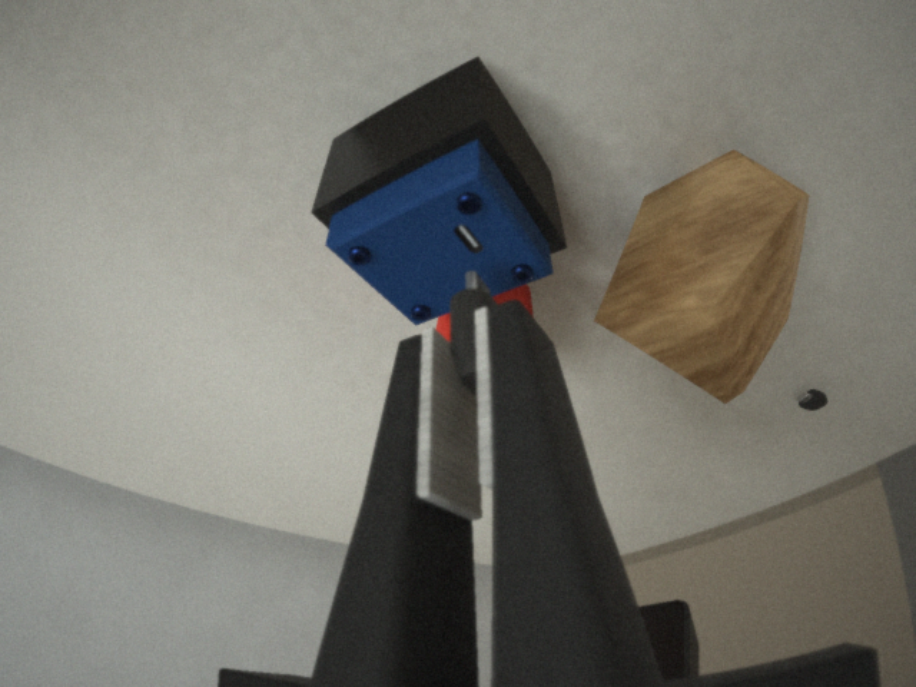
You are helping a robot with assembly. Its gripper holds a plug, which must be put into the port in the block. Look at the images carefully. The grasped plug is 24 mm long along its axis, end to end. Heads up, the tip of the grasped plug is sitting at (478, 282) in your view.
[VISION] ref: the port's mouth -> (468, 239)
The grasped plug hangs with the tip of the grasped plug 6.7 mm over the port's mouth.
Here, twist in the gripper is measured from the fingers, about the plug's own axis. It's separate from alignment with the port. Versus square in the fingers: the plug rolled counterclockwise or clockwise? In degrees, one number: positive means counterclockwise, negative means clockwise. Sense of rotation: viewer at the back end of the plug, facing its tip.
-2
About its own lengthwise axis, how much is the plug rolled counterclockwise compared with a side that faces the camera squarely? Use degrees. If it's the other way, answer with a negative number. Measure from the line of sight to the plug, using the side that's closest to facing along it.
+26
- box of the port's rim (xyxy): [453, 225, 483, 252]
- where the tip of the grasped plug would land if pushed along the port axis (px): (477, 259)
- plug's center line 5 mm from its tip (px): (478, 301)
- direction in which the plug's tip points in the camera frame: [0.00, -0.83, 0.56]
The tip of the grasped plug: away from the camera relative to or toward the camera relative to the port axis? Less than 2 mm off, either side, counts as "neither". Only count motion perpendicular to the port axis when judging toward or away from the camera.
away
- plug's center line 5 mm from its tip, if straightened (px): (478, 301)
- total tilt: 0°
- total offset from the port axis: 6.3 mm
